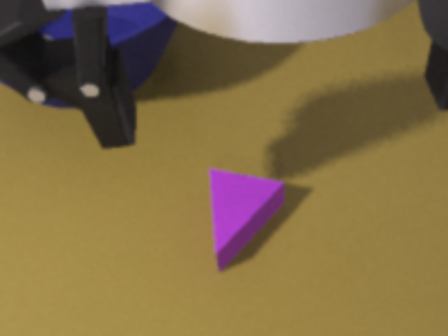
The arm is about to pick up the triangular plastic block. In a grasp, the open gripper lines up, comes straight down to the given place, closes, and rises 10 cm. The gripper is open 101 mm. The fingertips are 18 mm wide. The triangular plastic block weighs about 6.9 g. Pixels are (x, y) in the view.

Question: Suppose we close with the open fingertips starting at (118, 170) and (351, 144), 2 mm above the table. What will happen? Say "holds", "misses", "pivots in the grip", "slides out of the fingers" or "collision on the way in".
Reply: misses
